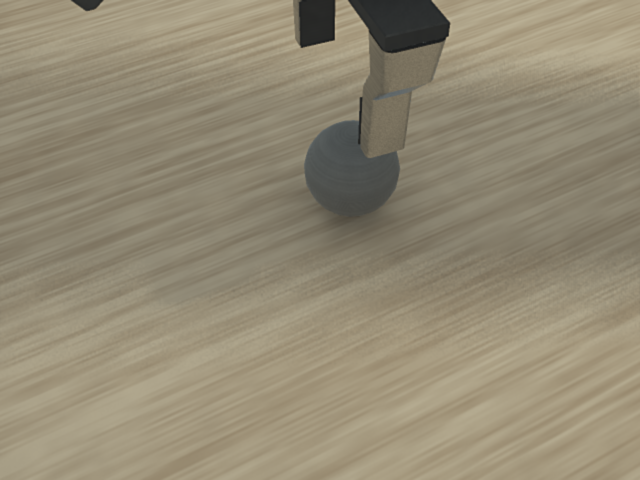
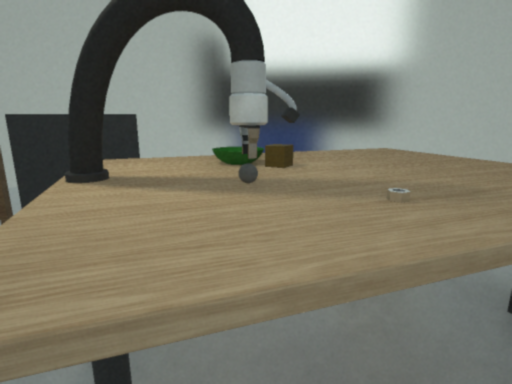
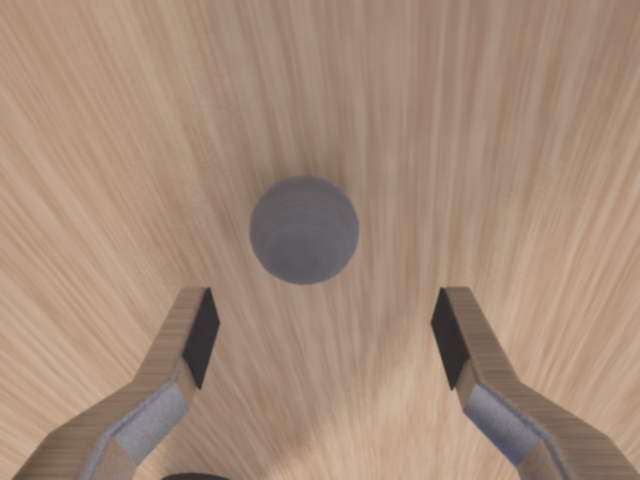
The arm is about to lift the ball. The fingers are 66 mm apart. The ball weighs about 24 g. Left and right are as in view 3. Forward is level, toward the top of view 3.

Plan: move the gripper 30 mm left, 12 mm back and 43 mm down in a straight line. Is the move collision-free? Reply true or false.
false
